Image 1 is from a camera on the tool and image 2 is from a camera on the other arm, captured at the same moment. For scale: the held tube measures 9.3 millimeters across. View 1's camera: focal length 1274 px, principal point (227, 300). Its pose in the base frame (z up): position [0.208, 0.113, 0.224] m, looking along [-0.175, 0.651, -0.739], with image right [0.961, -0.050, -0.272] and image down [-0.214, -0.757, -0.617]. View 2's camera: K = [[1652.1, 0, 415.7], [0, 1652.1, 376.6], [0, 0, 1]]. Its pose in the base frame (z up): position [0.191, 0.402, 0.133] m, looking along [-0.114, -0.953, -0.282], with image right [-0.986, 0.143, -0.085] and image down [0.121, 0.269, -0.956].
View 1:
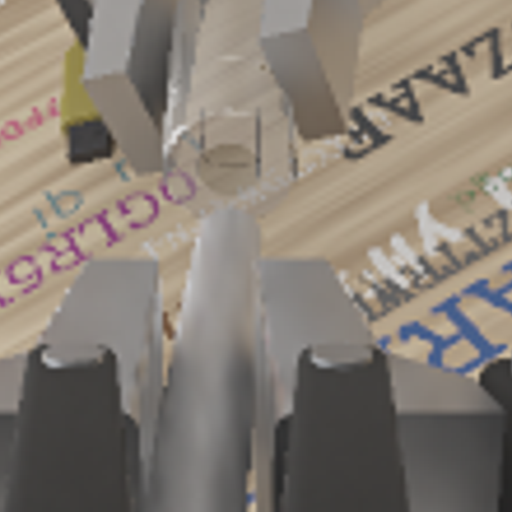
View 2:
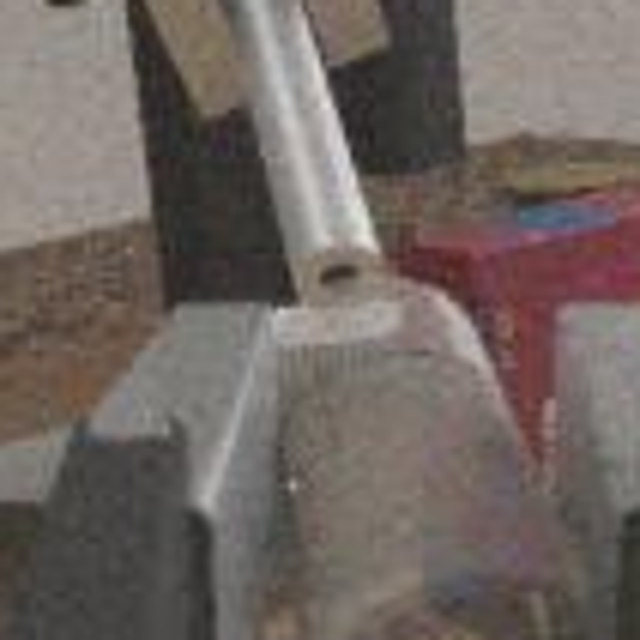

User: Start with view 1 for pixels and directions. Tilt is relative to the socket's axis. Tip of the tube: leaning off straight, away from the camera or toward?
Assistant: Away
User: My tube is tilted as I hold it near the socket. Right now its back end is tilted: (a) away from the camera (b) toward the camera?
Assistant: b
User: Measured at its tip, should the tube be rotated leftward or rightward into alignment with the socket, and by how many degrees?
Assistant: Leftward, 2°
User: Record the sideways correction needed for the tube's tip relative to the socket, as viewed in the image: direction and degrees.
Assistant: Left, 2°
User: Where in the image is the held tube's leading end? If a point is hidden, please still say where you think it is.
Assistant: (229, 239)
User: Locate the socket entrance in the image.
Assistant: (230, 170)
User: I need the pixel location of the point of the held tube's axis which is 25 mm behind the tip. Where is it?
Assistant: (221, 298)
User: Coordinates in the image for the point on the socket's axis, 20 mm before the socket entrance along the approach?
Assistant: (230, 247)
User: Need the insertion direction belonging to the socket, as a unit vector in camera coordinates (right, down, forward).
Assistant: [0.00, -0.63, 0.78]
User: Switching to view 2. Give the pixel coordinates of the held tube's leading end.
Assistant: (340, 279)
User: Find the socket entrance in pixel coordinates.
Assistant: (370, 378)
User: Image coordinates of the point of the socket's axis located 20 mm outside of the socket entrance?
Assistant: (345, 292)
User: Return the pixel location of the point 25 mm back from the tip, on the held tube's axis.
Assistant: (298, 131)
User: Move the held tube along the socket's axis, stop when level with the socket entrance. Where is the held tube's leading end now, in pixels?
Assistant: (365, 364)
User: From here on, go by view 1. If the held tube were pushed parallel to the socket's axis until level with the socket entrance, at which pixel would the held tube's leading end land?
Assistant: (229, 162)
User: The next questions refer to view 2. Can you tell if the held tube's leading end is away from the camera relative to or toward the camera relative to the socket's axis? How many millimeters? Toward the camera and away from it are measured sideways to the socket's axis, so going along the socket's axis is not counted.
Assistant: Toward, 1.5 mm
